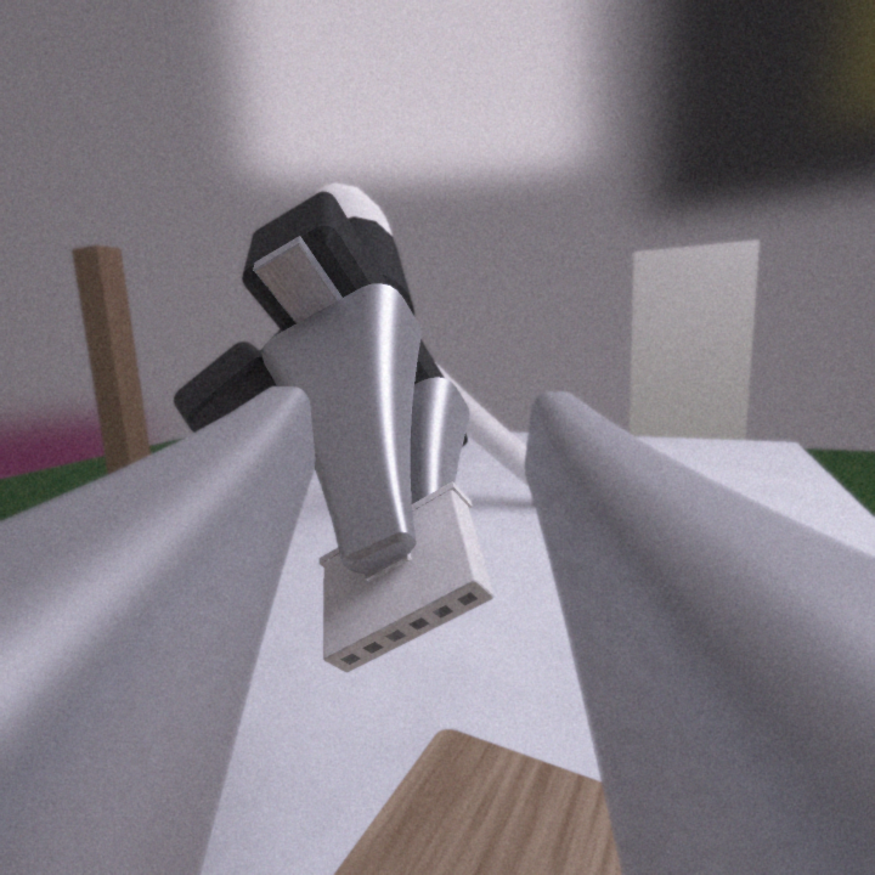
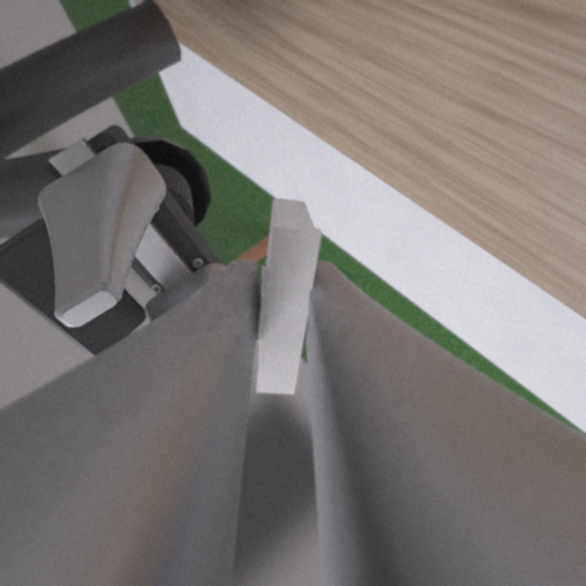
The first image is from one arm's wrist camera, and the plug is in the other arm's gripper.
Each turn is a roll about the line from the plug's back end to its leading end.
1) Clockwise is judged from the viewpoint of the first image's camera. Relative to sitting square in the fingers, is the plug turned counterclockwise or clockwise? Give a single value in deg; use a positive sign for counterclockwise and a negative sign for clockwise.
6
